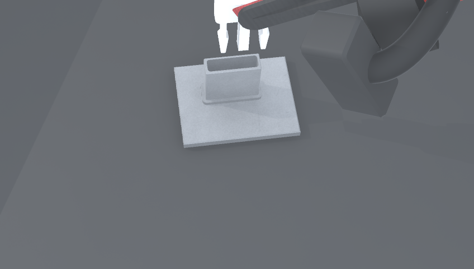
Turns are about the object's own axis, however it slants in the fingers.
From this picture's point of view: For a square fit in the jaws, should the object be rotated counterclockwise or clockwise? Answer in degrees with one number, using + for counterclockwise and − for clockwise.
-6
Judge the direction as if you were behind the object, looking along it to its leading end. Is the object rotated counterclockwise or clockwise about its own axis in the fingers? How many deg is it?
6° counterclockwise
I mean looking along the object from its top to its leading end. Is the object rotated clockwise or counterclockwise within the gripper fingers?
counterclockwise
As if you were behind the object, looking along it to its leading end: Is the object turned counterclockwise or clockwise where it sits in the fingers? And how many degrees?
6° counterclockwise
